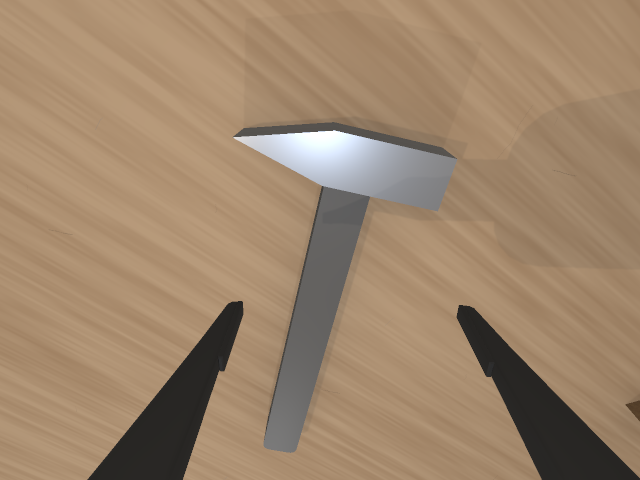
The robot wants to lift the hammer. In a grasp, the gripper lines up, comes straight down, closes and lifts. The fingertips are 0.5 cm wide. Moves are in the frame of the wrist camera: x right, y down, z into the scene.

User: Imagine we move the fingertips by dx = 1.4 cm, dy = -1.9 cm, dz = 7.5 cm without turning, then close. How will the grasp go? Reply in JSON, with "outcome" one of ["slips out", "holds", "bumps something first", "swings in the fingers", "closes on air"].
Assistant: {"outcome": "holds"}

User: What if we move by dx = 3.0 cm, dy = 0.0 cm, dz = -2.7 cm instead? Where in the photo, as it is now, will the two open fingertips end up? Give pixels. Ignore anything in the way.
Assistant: (354, 327) and (636, 333)

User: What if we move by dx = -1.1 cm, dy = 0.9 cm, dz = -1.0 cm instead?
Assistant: (194, 346) and (427, 351)

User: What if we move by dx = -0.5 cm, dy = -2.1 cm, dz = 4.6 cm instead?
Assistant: (252, 237) and (404, 239)

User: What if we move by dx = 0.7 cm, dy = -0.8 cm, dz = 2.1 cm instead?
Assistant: (276, 273) and (457, 276)

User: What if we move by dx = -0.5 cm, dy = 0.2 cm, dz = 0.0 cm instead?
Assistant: (227, 313) and (440, 317)

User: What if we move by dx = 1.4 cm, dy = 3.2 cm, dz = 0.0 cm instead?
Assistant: (290, 413) and (504, 418)

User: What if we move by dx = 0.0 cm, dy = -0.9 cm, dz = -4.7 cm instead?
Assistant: (190, 303) and (552, 309)

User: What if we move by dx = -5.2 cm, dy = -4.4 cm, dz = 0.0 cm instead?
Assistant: (68, 156) and (280, 159)
